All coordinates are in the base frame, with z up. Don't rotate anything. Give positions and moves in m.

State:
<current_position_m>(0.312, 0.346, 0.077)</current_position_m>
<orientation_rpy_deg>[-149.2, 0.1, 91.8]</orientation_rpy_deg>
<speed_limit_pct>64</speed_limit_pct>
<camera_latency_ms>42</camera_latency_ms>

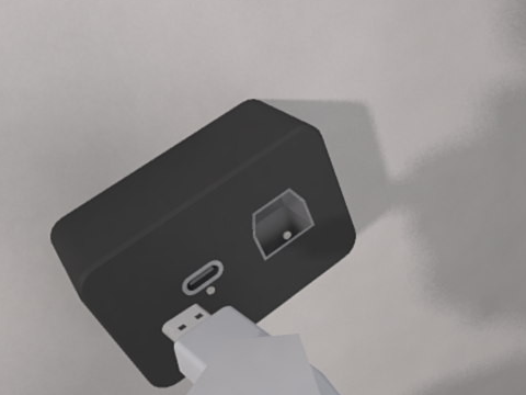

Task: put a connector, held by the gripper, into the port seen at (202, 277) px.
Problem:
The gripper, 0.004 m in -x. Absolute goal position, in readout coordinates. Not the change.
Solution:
(0.308, 0.346, 0.077)

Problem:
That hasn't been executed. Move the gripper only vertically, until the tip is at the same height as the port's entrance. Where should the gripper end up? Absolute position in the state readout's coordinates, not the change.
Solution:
(0.312, 0.346, 0.050)
